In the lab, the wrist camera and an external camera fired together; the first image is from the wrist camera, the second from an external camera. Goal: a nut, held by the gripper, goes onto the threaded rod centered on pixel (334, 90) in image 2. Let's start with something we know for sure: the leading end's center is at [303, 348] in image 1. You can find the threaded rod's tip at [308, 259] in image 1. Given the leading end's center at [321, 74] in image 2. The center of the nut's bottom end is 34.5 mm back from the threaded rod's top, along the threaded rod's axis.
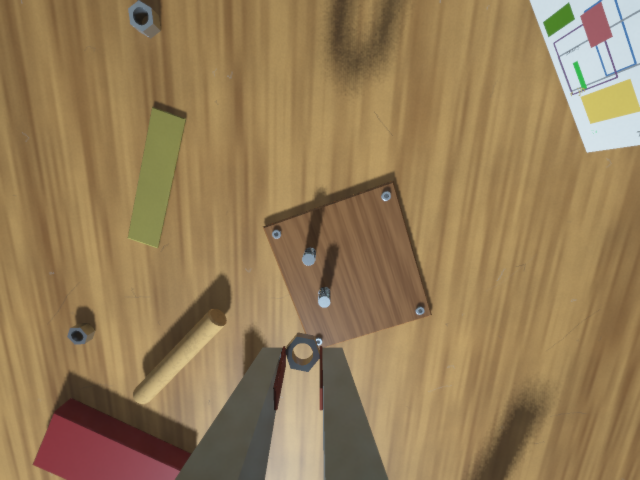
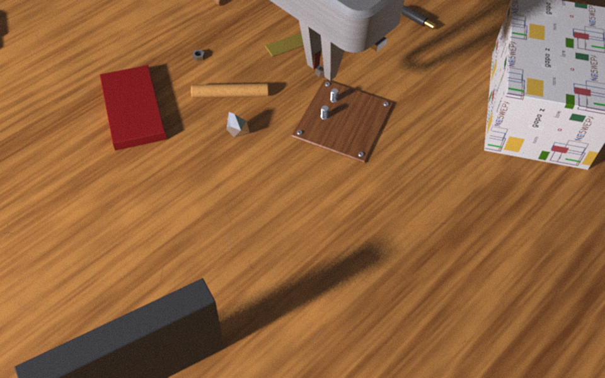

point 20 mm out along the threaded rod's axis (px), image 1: [304, 274]
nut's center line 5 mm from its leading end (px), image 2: [322, 69]
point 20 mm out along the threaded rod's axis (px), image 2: [336, 74]
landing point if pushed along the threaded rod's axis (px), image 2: [319, 103]
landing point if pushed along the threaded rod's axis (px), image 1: [310, 301]
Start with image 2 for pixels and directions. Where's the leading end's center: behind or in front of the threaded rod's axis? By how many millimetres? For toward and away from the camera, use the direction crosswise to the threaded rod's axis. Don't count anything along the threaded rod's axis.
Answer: 16.1 mm in front
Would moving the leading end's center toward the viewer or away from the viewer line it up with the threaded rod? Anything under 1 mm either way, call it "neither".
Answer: away
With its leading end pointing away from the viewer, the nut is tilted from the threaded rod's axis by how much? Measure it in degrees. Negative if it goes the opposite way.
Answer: -13
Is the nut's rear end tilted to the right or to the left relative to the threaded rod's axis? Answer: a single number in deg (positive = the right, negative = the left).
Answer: 12
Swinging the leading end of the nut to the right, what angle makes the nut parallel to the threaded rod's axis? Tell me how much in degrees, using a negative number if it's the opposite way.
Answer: 12
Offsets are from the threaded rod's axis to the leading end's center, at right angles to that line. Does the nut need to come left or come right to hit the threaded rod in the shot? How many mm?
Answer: Right, 12.2 mm
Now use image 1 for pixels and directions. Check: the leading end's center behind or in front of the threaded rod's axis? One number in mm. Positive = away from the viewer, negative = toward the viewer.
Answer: 19.8
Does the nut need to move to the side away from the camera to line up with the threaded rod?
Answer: No
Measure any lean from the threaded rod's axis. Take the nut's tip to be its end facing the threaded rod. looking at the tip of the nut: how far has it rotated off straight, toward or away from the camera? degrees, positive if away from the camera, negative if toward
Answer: +17°
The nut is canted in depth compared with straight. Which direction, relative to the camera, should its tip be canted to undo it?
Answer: Toward the camera
